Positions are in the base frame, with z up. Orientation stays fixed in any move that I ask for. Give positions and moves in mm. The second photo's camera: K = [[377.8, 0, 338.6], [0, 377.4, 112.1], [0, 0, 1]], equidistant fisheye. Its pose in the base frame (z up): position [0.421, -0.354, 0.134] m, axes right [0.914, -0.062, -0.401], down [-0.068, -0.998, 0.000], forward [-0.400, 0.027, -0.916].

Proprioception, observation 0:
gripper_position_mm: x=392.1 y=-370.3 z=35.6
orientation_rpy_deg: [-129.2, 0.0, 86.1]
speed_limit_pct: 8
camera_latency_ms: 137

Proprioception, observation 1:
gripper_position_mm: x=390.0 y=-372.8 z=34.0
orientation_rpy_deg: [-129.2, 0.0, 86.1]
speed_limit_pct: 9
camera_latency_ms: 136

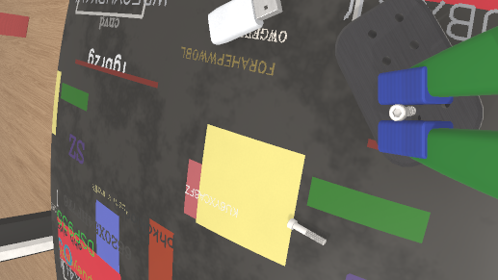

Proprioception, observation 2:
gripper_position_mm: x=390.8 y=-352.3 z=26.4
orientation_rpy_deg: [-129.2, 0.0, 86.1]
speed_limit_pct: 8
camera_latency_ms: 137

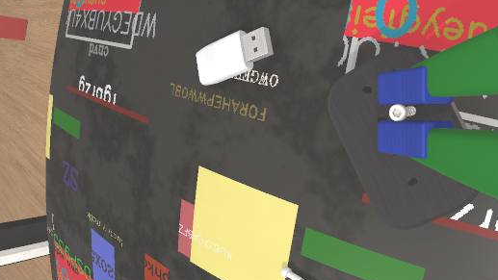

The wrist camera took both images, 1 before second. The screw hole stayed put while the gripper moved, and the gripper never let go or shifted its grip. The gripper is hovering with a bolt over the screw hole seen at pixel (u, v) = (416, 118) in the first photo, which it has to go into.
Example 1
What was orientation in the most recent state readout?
[-129.2, 0.0, 86.1]
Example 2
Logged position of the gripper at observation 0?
x=392.1 y=-370.3 z=35.6
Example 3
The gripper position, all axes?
x=390.8 y=-352.3 z=26.4
